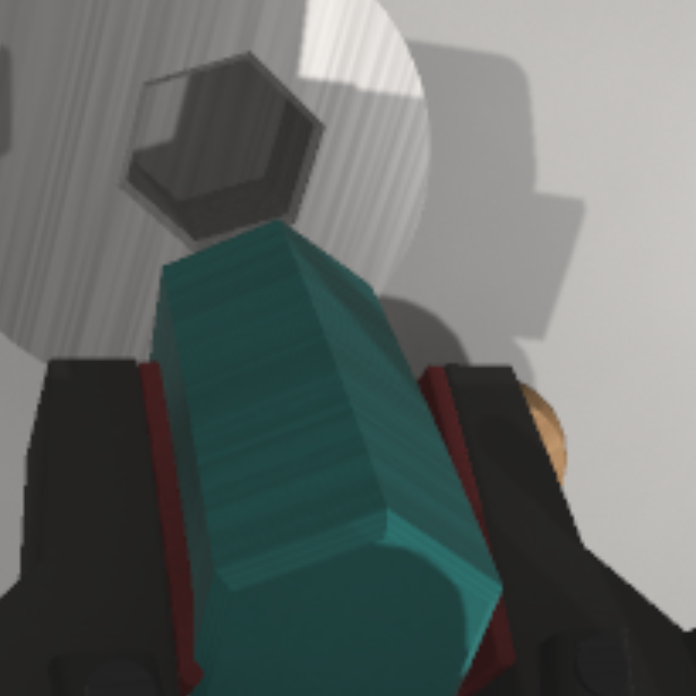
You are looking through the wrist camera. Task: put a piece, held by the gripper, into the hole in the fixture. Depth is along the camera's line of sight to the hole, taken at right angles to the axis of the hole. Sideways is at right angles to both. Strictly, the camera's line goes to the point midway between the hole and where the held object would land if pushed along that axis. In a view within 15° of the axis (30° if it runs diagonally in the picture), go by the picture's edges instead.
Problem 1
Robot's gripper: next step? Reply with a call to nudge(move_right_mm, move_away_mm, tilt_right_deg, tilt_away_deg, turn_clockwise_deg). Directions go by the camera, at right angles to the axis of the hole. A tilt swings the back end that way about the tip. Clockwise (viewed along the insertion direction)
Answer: nudge(4.4, -4.1, 3, -1, 8)
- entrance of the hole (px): [222, 154]
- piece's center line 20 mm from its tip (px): [292, 446]
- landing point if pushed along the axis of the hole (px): [203, 200]
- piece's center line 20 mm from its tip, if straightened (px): [303, 438]
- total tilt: 3°
